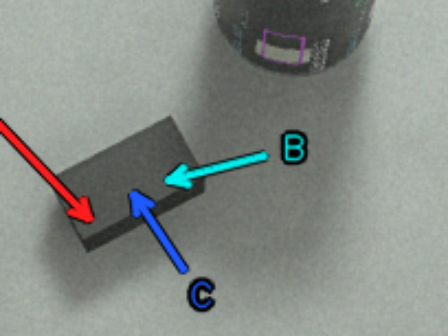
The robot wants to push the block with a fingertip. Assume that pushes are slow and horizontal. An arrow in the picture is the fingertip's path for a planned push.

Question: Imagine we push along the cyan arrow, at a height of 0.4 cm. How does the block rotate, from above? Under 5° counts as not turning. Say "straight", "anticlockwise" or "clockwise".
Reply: straight
